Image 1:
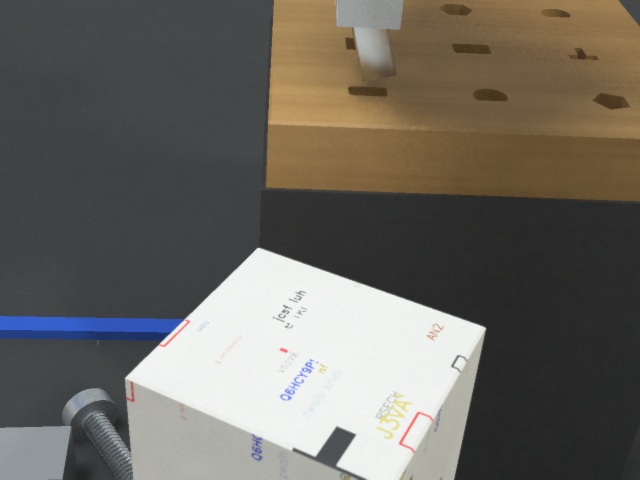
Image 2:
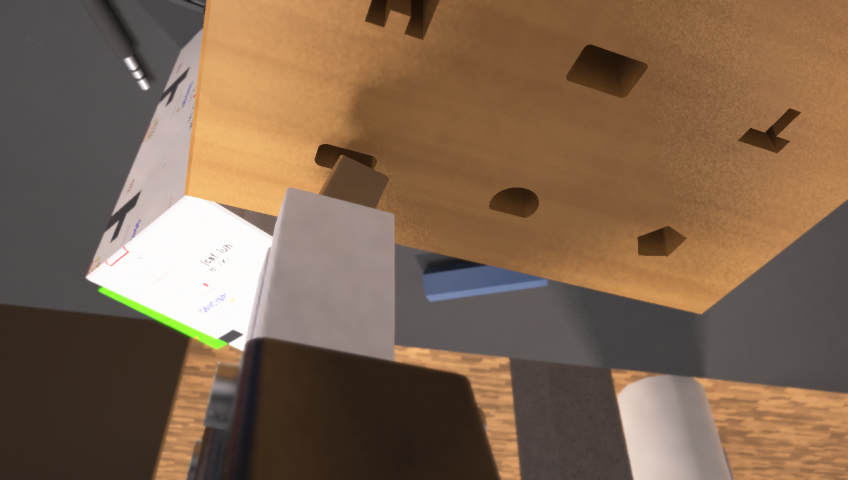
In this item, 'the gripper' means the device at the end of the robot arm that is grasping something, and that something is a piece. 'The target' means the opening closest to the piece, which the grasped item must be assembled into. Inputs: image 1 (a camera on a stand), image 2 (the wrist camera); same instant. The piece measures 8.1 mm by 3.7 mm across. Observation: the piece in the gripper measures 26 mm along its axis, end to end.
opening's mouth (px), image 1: (368, 91)
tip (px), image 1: (378, 75)
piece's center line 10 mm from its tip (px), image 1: (371, 35)
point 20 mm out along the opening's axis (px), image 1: (376, 8)
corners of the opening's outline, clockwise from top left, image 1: (347, 86), (386, 87), (388, 96), (348, 95)
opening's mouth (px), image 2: (345, 160)
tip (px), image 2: (361, 173)
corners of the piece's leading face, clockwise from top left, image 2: (340, 153), (390, 177), (382, 193), (333, 170)
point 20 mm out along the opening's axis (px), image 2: (334, 263)
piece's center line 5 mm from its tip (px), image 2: (350, 195)
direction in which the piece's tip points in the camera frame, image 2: [0.25, -0.69, 0.68]
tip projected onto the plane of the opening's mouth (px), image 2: (363, 157)
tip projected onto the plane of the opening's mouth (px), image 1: (377, 88)

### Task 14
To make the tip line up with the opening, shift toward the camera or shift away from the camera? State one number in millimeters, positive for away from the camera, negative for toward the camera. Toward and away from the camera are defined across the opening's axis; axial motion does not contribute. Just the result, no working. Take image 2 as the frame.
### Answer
1

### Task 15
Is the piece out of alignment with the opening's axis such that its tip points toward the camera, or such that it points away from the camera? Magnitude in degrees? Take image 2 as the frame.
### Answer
away, 2°

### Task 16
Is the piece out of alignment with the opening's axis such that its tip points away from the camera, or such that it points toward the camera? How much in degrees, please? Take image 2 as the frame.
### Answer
away, 2°

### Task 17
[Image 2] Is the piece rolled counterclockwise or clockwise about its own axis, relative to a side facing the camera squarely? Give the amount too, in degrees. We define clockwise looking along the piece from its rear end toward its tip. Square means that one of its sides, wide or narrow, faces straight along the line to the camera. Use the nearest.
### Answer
counterclockwise, 2°
